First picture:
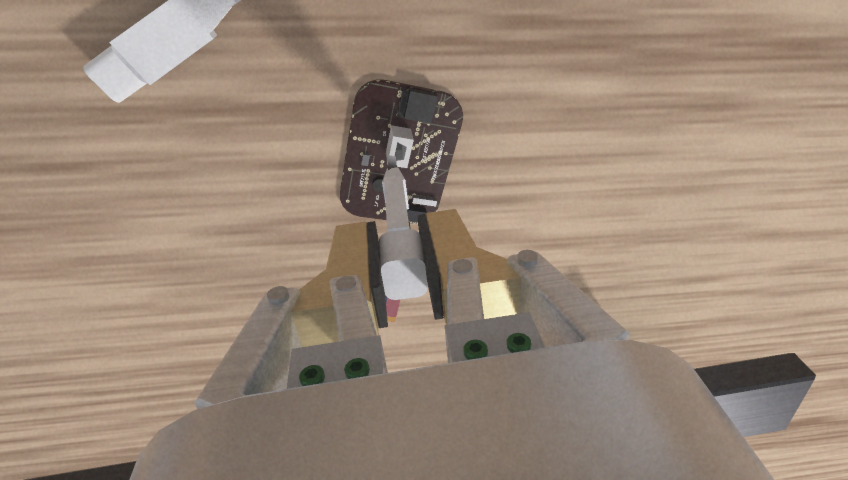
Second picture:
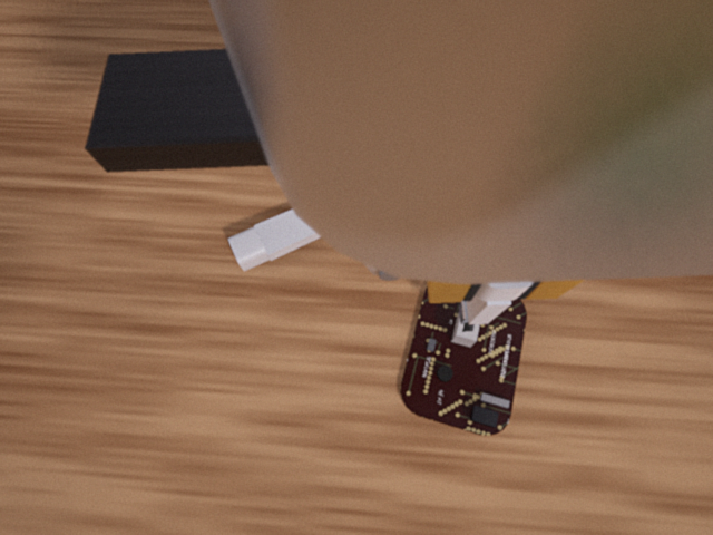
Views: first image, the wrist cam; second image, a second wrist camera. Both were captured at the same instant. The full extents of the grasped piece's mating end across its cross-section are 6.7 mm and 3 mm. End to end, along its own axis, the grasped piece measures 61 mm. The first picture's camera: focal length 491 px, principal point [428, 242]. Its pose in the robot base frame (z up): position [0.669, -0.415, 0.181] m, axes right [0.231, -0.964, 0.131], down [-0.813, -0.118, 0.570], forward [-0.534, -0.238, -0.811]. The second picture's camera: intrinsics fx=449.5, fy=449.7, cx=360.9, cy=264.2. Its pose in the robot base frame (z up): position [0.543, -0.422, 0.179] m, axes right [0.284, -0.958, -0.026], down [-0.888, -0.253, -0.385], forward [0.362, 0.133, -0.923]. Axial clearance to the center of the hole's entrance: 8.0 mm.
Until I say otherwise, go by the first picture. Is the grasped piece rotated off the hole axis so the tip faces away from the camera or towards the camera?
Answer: Towards

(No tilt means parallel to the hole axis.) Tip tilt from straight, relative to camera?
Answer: 4° toward the camera.

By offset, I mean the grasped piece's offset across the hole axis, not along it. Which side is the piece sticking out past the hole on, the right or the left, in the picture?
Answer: left

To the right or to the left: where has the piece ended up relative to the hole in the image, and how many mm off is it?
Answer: To the left, 3.5 mm

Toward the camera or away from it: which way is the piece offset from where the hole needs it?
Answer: Toward

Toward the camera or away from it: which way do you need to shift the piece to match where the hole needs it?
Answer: Away

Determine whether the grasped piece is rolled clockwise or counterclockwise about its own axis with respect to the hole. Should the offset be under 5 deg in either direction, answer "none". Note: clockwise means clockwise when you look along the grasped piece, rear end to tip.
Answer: Counterclockwise

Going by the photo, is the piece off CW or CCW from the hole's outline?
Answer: It's off 18° CCW.

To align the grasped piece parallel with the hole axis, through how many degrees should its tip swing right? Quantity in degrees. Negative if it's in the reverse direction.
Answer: -2

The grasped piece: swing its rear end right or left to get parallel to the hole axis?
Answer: Right
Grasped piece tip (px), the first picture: [392, 161]
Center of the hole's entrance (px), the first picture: [400, 152]
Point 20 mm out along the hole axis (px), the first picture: [405, 177]
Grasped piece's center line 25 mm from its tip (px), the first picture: [396, 200]
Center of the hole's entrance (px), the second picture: [469, 323]
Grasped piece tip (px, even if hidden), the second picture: [463, 315]
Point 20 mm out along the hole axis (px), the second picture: [481, 307]
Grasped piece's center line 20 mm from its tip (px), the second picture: [473, 302]
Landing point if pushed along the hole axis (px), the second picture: [459, 321]
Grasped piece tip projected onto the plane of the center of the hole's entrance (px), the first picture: [390, 151]

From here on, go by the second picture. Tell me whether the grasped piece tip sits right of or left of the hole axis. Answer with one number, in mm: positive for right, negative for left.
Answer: -3.6

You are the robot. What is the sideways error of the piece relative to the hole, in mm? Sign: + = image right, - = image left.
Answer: -3.6 mm
